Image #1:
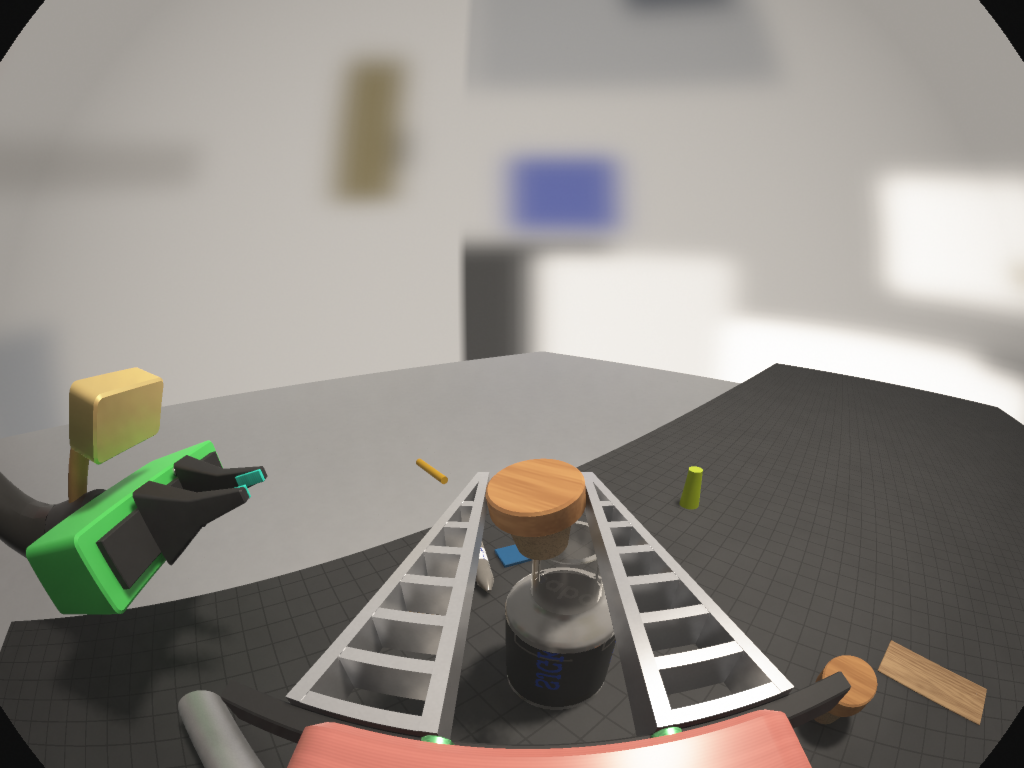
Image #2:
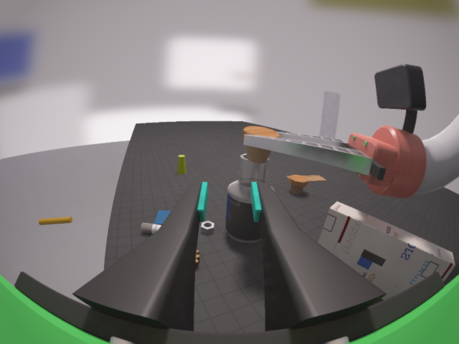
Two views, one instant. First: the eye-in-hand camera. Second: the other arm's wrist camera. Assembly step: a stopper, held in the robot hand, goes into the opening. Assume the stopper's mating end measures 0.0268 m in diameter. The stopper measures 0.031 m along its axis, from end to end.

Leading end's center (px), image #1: (542, 542)
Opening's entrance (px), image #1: (571, 540)
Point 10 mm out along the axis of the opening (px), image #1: (572, 521)
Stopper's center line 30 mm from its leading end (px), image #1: (534, 484)
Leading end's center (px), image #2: (256, 158)
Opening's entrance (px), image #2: (254, 157)
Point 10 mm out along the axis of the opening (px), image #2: (255, 148)
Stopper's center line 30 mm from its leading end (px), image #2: (262, 131)
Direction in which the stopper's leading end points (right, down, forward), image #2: [-0.12, 0.86, 0.49]
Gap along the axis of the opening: 2.0 mm
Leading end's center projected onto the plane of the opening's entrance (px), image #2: (256, 160)
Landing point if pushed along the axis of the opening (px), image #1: (542, 545)
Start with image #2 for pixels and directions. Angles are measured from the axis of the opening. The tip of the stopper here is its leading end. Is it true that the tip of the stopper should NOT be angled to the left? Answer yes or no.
yes
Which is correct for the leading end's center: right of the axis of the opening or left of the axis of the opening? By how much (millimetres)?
Right, 2.3 mm
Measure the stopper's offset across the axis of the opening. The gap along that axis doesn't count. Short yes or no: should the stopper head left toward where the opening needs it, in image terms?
Yes
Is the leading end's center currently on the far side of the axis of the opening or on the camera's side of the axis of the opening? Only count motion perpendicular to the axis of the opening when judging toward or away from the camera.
Camera's side
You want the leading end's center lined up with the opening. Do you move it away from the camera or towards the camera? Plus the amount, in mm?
Away, 12.9 mm
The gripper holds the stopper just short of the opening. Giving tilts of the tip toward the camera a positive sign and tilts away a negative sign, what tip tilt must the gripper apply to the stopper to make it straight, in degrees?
+9°
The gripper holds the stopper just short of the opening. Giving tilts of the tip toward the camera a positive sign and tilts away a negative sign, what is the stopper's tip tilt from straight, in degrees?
-9°
